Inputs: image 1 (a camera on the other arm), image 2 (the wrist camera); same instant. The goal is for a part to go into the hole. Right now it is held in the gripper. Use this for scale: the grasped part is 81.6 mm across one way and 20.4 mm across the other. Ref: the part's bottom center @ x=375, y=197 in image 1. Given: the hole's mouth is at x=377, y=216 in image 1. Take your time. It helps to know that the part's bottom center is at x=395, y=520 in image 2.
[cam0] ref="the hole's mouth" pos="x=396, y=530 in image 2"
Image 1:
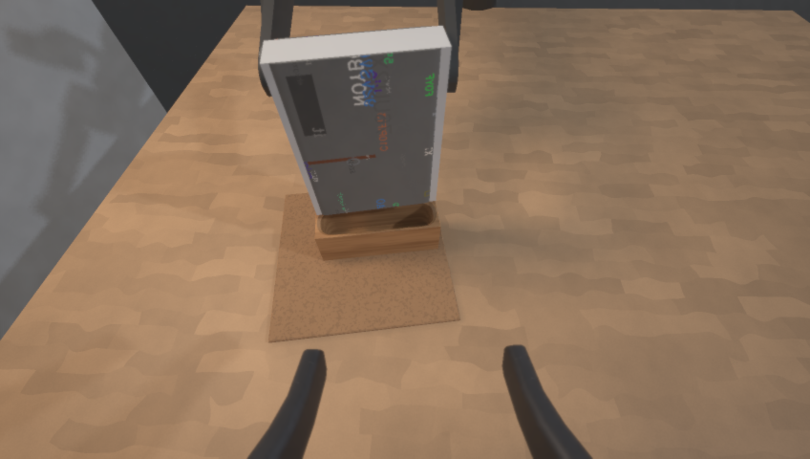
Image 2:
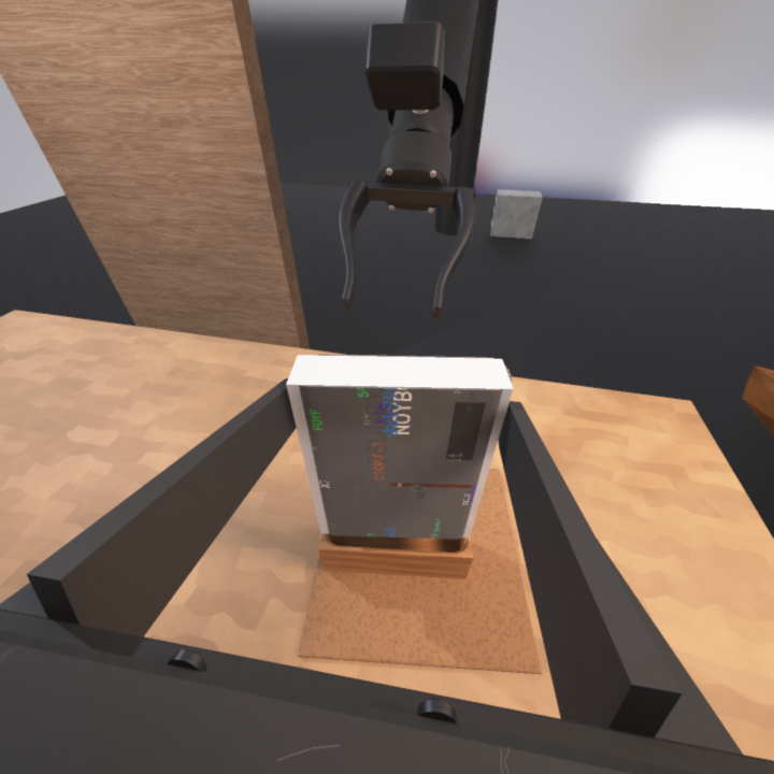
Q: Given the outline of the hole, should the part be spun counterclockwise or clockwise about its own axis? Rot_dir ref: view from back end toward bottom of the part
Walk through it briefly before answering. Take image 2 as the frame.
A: Across its bottom, its midline runs from x=323, y=518 to x=468, y=522
Matched to the hole, that would run from x=324, y=516 to x=469, y=524
So it's rolled about 2° counterclockwise
=> Clockwise
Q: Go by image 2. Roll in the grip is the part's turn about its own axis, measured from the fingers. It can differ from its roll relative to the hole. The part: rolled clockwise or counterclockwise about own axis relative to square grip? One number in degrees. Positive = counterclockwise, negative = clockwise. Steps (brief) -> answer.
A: Across its bottom, its midline runs from x=323, y=518 to x=468, y=522
Square in the fingers, that would run from x=325, y=510 to x=469, y=530
So it's rolled about 7° counterclockwise
=> +7
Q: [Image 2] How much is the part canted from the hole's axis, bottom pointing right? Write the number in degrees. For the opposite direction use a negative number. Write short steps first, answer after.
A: Bottom at x=395, y=520
50 mm back along its center line: x=397, y=463
If it were straight, that would be at x=397, y=465
The difference has a component of 0.3 px right
At about 2.12 px/mm, that's 0.3 / 2.12 = 0.1 mm
Its back end leans asin(0.1 / 50) = 0° that way
=> 0
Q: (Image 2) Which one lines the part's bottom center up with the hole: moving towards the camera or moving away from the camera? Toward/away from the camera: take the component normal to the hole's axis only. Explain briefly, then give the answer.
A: Image 2: bottom at x=395, y=520, hole at x=396, y=530
Image 1: bottom at x=375, y=197, hole at x=377, y=216
Let g be the gap along the axis, d the offset away from image 2's camera, and s the offset to the right in image 2
s ≈ -0.2 mm
In image 2 it looks 5.4 mm out along the axis: 0.46 g + 0.89 d = 5.4
In image 1 it looks 13.4 mm out along the axis: 0.62 g - 0.79 d + 0.01 s = 13.4
Solving: g = 17.7 mm, d = -3.1 mm
=> Away
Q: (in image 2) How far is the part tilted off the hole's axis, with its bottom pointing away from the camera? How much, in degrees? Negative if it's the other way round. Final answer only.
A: -1
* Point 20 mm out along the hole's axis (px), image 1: x=374, y=198
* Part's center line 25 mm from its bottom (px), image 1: x=371, y=172
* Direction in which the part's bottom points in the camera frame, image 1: [0.01, 0.56, 0.83]
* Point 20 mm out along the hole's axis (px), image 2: x=396, y=512
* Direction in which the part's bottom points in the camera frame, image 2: [0.00, 0.77, 0.64]
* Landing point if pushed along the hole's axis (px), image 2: x=395, y=535
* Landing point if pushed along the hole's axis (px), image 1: x=377, y=213
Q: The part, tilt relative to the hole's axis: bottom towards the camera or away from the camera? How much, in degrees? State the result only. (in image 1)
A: 1 degree away
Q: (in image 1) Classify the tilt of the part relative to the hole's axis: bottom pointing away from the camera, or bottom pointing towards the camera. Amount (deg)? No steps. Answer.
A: 1 degree away
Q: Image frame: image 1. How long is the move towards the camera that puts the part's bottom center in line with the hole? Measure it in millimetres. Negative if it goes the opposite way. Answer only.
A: +3.1
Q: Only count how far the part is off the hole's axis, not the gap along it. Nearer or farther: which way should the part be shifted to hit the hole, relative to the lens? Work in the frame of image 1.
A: Nearer
